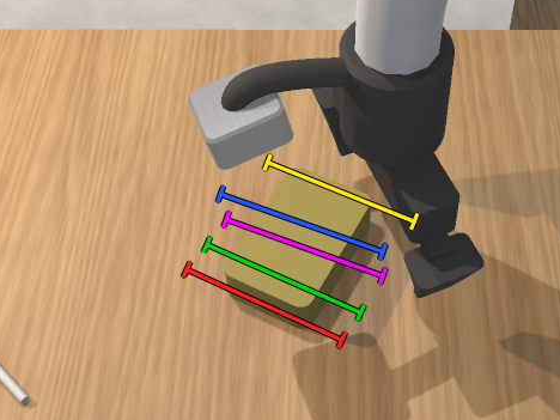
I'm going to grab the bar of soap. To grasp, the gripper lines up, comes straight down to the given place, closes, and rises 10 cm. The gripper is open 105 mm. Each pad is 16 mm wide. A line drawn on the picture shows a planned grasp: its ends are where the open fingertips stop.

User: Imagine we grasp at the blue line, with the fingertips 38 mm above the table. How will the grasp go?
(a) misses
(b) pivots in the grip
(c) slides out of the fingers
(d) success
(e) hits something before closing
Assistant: a
